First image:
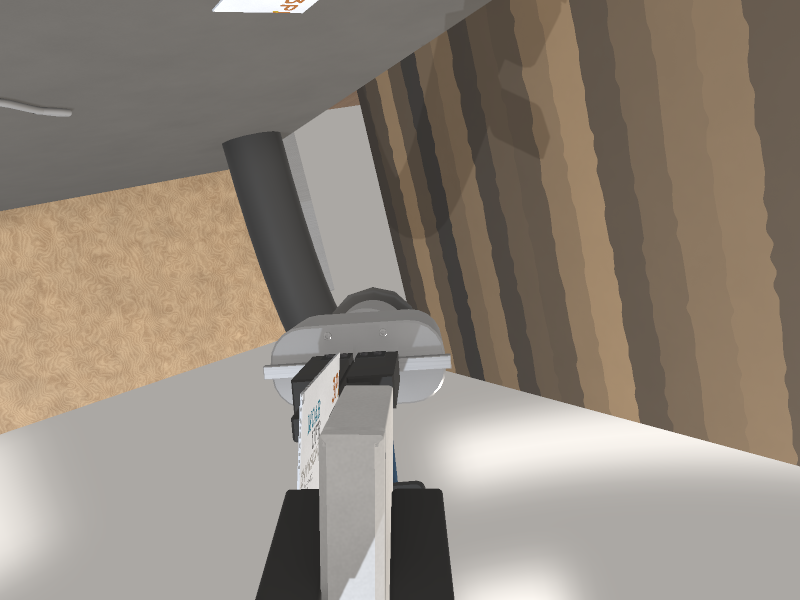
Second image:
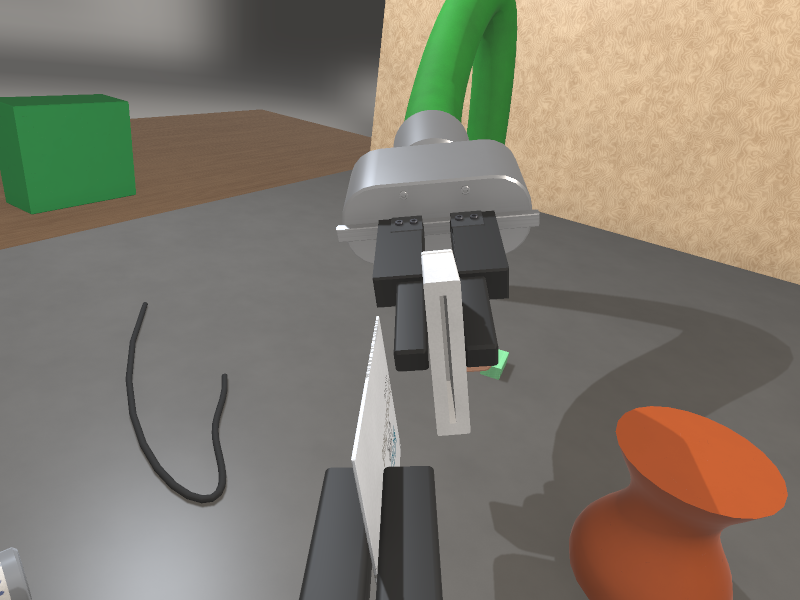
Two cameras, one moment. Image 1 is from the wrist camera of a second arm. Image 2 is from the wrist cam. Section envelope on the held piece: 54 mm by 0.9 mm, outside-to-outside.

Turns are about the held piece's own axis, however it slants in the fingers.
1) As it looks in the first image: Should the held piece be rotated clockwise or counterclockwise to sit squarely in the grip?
counterclockwise

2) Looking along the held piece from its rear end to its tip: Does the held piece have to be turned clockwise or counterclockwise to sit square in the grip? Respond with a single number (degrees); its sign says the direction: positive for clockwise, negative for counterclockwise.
6

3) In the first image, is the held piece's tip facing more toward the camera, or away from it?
toward

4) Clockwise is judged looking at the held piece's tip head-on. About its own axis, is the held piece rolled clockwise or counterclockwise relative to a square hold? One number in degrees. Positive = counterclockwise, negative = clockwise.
-6

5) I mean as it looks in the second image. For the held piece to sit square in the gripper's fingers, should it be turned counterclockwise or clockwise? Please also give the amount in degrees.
clockwise, 6°

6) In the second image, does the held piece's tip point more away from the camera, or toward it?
away
